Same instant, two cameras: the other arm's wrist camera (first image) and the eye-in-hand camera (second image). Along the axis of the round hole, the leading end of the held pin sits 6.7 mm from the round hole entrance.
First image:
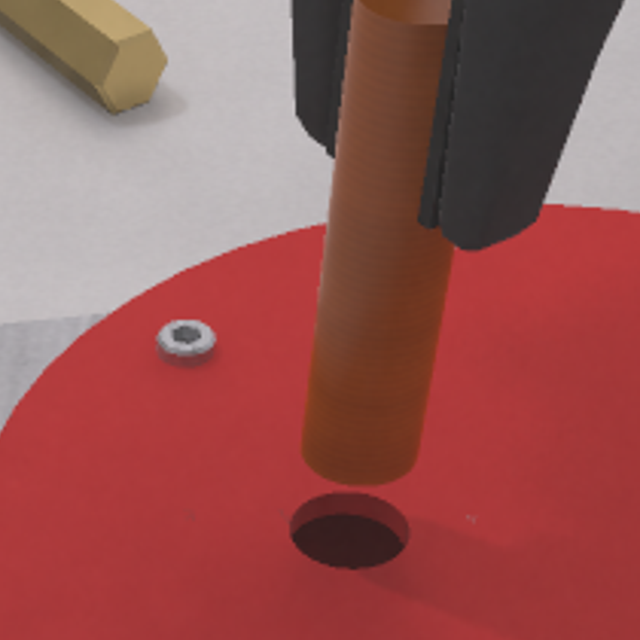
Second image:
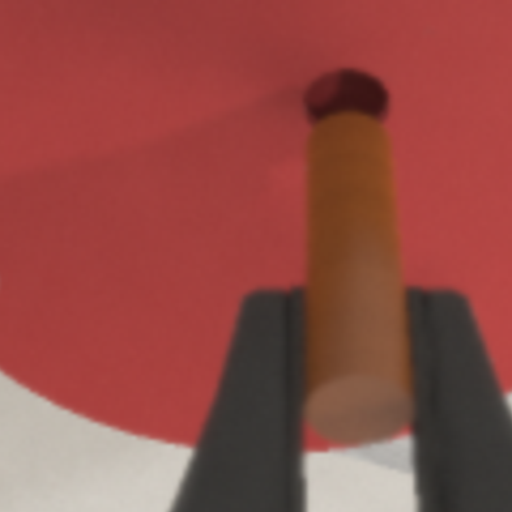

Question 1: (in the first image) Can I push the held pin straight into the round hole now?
Yes. It's lined up and straight, so slide it straight in.
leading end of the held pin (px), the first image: [359, 449]
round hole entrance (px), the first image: [349, 529]
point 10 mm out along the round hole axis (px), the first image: [367, 405]
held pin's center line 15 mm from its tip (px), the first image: [389, 241]
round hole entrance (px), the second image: [346, 105]
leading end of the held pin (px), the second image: [348, 148]
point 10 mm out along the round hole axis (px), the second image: [349, 173]
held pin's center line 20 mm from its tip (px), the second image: [355, 310]
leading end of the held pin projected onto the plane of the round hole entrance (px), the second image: [346, 103]
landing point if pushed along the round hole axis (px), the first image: [347, 530]
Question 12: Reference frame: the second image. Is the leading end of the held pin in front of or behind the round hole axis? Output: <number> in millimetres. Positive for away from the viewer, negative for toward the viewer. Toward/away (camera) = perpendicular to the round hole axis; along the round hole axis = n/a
-0.1
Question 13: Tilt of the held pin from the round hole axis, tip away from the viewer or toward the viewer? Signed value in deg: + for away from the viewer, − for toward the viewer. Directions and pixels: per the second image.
0
